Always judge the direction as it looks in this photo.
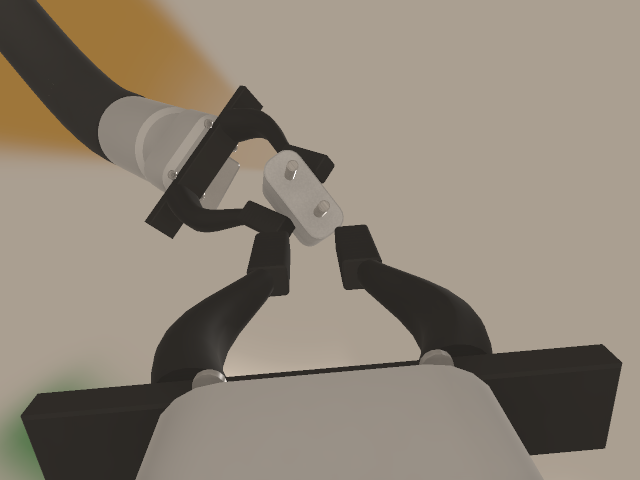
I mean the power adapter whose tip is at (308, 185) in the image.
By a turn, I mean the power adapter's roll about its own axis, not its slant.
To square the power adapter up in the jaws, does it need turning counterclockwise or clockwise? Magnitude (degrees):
counterclockwise, 20 degrees
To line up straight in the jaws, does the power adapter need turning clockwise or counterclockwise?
counterclockwise
